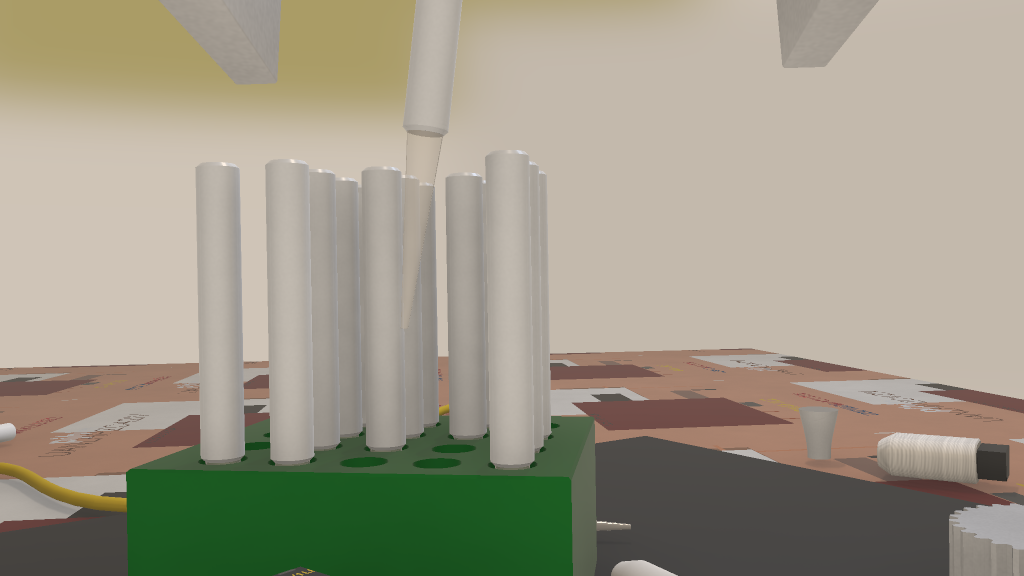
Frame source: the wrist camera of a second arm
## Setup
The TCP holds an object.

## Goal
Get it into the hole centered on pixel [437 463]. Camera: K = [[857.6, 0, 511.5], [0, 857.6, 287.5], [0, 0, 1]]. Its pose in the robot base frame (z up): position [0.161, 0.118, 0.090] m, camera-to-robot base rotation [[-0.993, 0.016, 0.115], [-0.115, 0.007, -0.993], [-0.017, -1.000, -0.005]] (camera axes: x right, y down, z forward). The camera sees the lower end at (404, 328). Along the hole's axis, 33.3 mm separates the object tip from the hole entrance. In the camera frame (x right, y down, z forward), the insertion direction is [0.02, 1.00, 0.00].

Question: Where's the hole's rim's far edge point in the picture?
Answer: (436, 458)
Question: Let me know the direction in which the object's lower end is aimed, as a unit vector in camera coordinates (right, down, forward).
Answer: [-0.11, 0.99, 0.00]
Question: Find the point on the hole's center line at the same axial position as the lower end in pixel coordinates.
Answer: (434, 326)
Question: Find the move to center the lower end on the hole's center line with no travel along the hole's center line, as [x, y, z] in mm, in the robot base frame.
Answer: [-5.1, -9.9, 0.0]
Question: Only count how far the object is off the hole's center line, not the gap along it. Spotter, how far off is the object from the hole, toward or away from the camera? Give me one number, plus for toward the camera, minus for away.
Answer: +8.5 mm
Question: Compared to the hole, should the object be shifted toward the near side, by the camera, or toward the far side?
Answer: Toward the far side, 8.5 mm.
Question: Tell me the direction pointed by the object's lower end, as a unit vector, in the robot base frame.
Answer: [0.12, 0.02, -0.99]
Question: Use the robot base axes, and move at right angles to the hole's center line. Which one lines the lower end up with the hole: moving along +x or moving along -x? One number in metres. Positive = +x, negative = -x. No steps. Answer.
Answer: -0.0051
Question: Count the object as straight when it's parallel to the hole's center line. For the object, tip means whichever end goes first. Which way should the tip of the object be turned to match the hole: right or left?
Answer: Right
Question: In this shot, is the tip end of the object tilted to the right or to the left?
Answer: It's tilted to the left.
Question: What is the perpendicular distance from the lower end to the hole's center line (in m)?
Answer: 0.0111 m
